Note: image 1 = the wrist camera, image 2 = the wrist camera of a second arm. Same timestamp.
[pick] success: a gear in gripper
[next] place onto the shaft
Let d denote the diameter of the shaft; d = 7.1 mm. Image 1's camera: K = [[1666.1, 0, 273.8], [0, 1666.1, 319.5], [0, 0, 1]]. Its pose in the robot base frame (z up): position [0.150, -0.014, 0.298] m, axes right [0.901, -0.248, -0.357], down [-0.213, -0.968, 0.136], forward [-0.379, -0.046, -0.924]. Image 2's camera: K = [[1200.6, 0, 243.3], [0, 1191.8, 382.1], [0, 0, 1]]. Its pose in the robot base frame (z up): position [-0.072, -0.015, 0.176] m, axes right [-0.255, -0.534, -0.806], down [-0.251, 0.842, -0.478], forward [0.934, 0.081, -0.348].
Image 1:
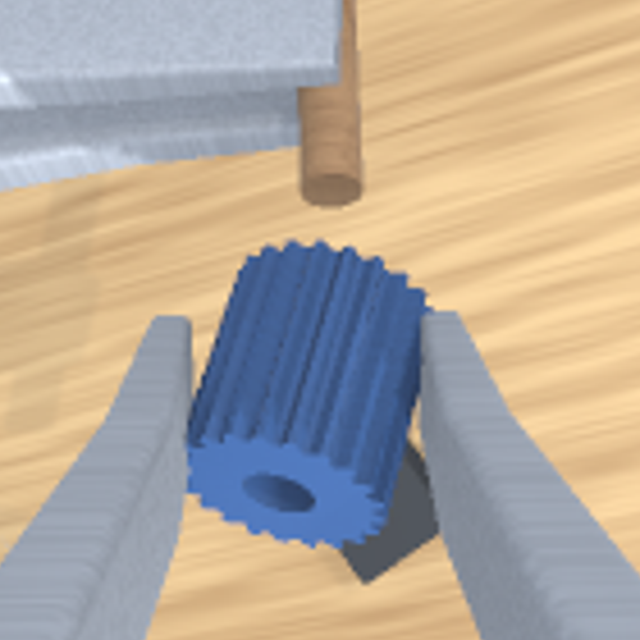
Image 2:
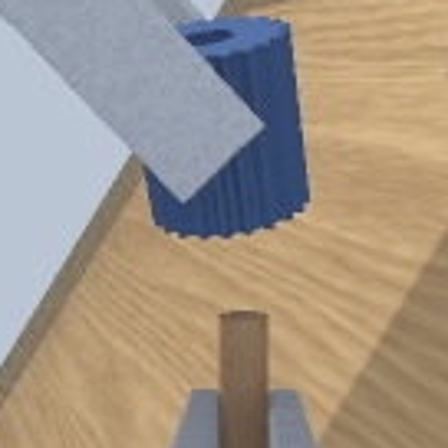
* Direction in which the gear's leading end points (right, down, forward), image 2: [0.13, 0.86, 0.49]
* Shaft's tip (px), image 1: (331, 191)
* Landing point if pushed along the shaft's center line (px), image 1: (332, 182)
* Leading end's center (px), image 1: (335, 303)
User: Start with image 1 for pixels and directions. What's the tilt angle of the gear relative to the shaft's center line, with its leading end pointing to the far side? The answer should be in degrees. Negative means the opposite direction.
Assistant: 6
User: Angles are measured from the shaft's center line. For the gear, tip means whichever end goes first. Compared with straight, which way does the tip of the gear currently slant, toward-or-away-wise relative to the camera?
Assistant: Away from the camera
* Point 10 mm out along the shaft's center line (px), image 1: (334, 268)
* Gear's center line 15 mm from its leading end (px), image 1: (300, 421)
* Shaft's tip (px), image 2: (243, 315)
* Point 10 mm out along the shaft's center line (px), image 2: (243, 245)
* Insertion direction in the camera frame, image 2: [0.00, 0.97, 0.26]
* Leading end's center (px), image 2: (231, 207)
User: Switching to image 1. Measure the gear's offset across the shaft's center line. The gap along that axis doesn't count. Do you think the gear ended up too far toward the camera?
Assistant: Yes
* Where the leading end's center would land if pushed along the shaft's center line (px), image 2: (231, 315)
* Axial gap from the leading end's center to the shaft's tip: 15.2 mm
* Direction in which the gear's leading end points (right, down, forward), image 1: [0.26, -0.81, 0.53]
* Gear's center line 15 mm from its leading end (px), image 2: (215, 102)
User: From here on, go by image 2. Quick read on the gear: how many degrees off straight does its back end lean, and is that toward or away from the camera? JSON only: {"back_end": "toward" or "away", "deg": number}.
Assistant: {"back_end": "toward", "deg": 15}
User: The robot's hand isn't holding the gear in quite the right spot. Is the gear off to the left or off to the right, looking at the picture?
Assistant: It's off to the left.
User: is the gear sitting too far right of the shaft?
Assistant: no
